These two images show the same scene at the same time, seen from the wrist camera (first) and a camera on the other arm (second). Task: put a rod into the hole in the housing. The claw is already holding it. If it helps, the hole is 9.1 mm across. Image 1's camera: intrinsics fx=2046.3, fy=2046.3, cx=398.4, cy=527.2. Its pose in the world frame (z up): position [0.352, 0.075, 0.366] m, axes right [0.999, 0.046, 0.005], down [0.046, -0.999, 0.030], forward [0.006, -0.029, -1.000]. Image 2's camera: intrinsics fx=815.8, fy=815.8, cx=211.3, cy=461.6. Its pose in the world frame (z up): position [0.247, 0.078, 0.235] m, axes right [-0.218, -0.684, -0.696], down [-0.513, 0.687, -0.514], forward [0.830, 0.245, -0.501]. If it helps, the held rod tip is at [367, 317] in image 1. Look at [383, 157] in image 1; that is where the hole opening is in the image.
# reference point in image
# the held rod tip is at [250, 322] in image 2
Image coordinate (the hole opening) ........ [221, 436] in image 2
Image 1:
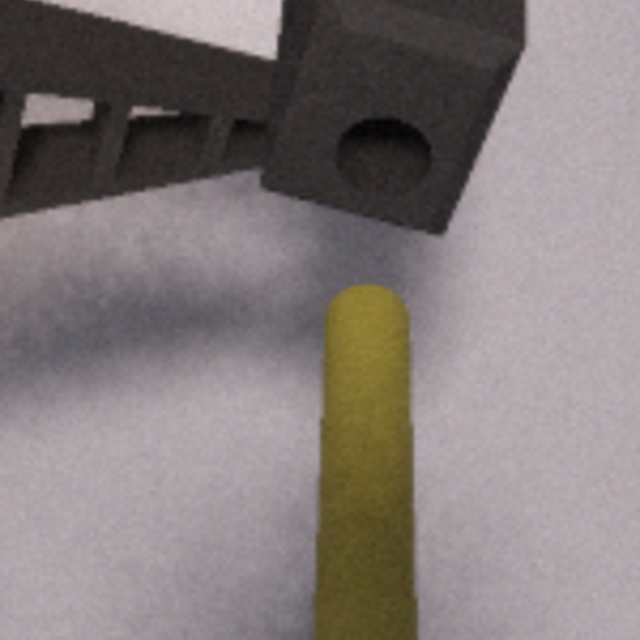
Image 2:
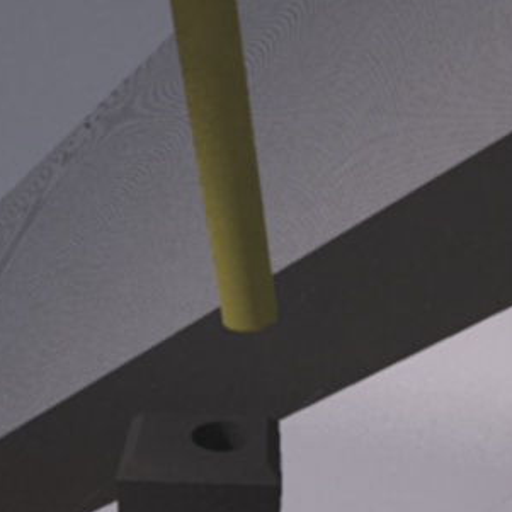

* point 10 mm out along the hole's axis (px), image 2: [222, 375]
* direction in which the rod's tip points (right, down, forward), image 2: [0.16, 0.84, 0.52]
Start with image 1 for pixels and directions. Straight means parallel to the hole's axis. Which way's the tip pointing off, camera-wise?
Away from the camera.
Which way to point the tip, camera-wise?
Toward the camera.
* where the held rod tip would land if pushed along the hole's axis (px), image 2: [246, 435]
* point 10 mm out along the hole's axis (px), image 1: [379, 226]
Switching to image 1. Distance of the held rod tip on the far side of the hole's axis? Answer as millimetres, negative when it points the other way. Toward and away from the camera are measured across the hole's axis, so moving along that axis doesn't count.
3.8
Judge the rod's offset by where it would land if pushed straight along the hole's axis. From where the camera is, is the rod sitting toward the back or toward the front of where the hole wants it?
back
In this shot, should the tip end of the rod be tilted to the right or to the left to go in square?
It should be tilted to the right.
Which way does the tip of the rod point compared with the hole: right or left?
Left
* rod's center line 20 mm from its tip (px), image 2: [229, 175]
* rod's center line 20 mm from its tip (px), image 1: [366, 450]
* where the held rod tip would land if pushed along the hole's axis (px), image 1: [375, 189]
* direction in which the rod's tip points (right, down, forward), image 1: [-0.01, -0.62, 0.79]
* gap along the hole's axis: 18.1 mm
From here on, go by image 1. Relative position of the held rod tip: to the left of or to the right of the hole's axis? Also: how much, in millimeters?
left, 0.6 mm
